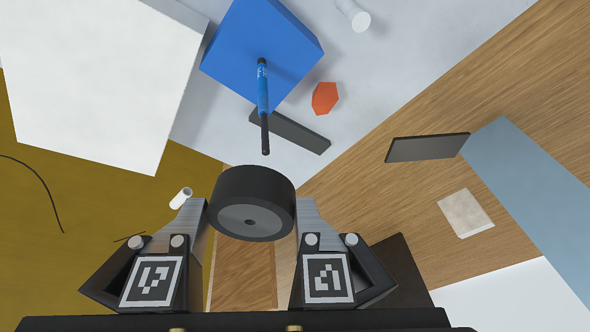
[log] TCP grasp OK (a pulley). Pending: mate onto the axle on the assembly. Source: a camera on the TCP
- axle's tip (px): (265, 153)

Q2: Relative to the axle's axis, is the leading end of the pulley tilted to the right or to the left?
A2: right

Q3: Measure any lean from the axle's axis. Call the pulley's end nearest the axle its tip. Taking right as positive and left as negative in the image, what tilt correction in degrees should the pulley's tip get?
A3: -9°

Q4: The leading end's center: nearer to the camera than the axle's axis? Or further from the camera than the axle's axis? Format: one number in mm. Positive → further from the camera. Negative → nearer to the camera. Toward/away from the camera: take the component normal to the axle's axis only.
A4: -1.8

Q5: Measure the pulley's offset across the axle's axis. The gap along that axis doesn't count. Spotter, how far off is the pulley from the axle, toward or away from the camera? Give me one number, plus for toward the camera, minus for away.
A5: +1.8 mm
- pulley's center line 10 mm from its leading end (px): (252, 208)
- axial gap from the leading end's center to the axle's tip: 26.8 mm
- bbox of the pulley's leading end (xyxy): [216, 163, 295, 211]
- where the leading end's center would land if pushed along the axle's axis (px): (256, 151)
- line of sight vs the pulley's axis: 54 degrees
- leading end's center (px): (256, 190)
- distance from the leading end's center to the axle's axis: 5.7 mm
